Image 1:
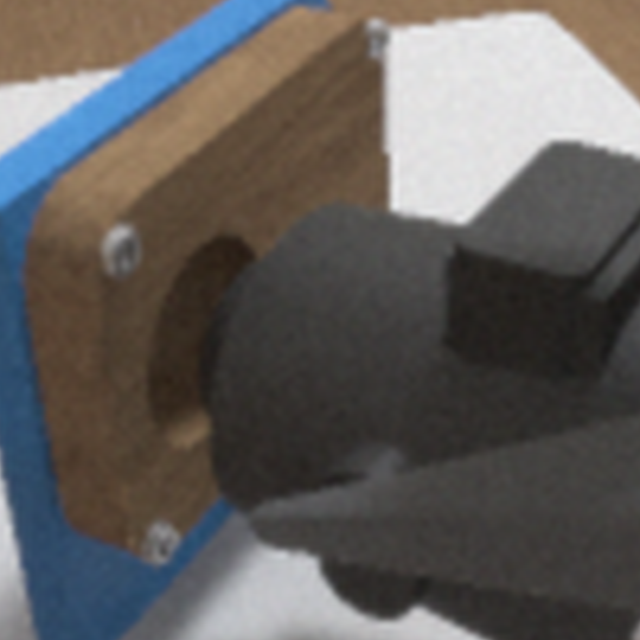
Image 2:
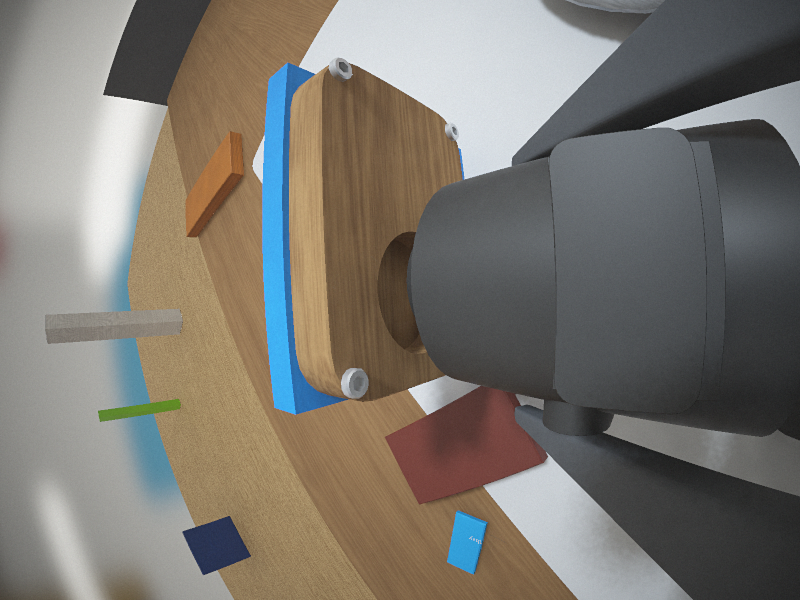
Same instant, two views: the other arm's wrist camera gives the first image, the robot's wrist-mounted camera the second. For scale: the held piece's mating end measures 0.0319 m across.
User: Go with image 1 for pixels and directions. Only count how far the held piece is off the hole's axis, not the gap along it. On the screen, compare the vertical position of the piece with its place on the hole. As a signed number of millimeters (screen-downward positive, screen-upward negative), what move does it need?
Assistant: +1 mm
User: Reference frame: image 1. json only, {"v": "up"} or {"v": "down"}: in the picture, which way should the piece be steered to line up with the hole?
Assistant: {"v": "down"}
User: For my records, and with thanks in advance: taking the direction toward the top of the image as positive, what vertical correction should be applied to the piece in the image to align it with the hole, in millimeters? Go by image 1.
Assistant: -1 mm
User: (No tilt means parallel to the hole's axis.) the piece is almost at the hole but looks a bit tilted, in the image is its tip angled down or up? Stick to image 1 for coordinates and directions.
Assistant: its tip is angled up.
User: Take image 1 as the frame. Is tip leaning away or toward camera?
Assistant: away
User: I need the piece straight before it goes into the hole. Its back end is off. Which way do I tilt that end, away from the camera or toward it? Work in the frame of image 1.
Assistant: Away from the camera.
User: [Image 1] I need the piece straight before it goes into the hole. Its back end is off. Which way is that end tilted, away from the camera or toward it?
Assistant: Toward the camera.
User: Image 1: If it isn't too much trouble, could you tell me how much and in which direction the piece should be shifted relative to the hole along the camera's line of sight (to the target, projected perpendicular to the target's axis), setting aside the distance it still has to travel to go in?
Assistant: 2 mm toward the camera
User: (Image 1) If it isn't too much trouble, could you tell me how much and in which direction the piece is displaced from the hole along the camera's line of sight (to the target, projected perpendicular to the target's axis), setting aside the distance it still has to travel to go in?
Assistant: 2 mm away from the camera
